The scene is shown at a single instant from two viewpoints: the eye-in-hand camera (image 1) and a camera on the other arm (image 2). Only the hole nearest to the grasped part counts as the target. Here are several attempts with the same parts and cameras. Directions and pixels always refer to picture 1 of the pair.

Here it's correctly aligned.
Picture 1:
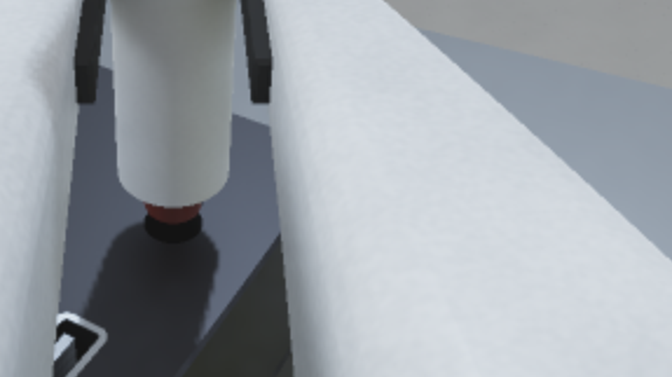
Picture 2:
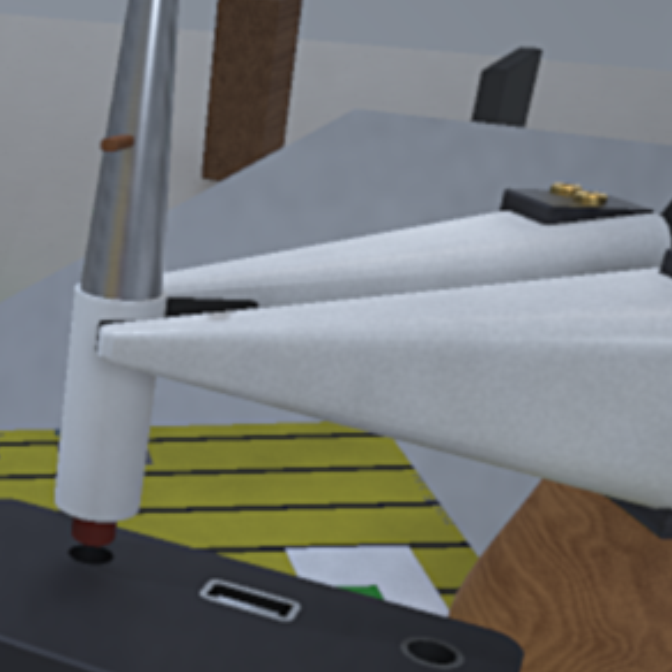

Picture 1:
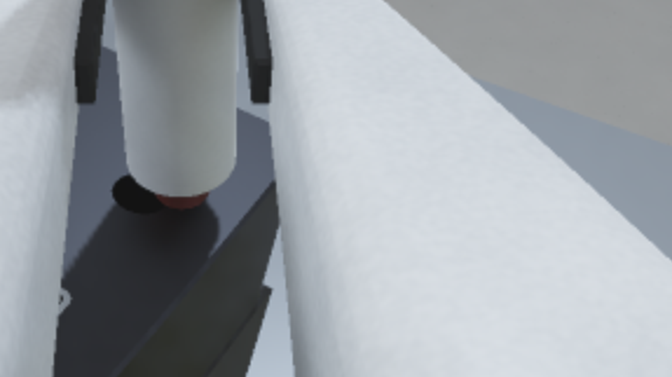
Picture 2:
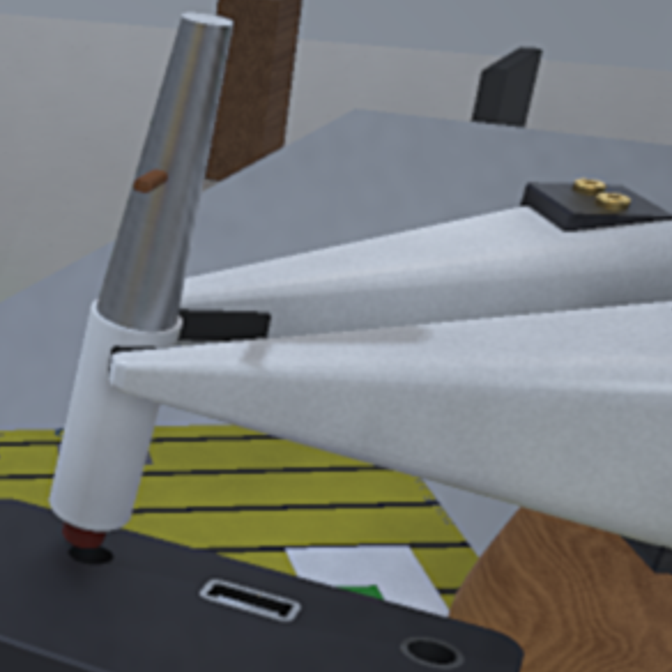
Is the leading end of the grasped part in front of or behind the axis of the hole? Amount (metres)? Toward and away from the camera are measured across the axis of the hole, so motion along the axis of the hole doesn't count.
Behind, 0.0013 m
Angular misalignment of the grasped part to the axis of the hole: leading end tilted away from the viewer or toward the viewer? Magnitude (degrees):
Away, 5°
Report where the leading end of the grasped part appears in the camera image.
[182, 188]
